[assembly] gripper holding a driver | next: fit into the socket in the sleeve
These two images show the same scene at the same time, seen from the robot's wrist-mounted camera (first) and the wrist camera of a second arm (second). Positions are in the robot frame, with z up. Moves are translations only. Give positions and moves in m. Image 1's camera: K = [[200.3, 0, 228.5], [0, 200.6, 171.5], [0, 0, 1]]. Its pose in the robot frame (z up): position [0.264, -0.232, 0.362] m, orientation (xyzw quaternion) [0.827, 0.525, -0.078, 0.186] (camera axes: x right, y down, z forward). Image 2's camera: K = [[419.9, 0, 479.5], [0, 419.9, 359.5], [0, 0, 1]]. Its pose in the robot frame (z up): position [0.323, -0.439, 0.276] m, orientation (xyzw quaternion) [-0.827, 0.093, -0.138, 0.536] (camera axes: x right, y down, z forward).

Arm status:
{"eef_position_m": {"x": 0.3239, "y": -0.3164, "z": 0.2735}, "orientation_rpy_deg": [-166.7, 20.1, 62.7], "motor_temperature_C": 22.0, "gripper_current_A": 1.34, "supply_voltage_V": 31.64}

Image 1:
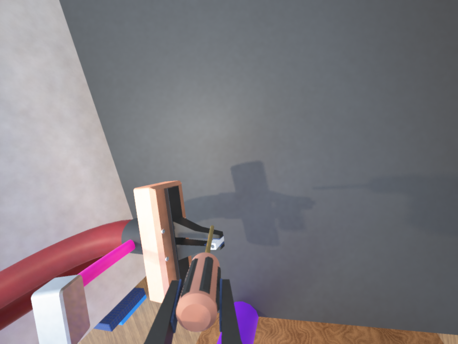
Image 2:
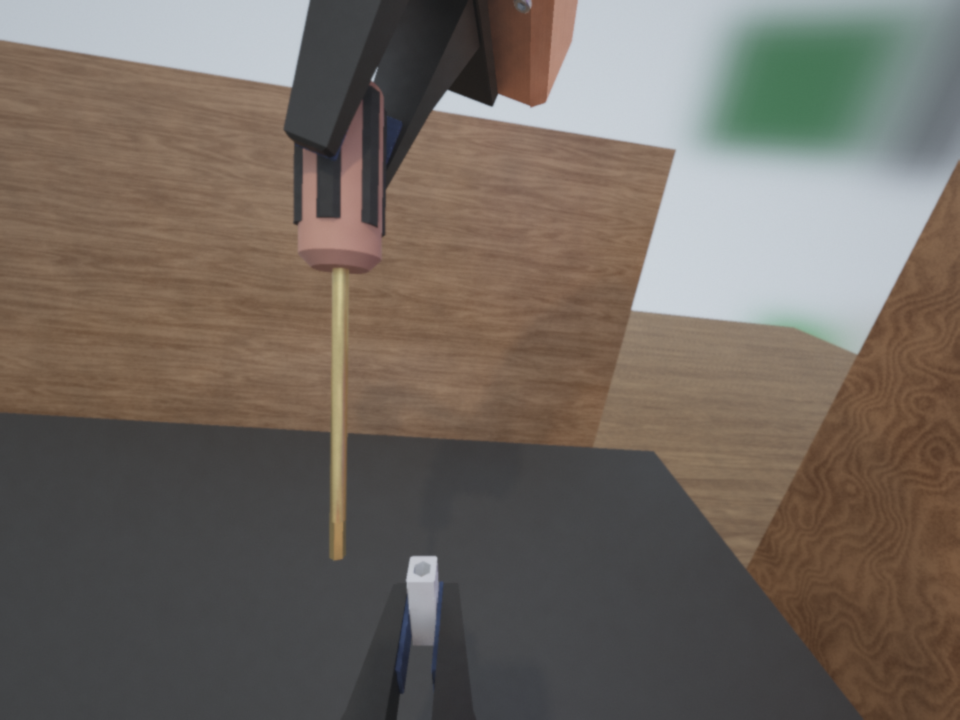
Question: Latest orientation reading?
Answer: [-166.7, 20.1, 62.7]
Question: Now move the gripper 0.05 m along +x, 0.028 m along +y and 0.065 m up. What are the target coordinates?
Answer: {"x": 0.3739, "y": -0.2884, "z": 0.3385}
